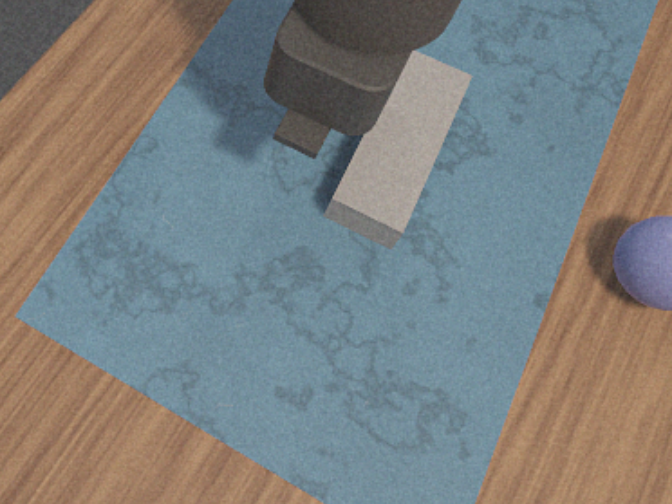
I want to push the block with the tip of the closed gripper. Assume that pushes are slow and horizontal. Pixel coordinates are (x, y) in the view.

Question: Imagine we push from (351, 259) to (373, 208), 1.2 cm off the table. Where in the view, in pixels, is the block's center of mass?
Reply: (399, 144)

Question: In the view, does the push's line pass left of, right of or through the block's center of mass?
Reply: Through it

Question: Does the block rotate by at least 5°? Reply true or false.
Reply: false
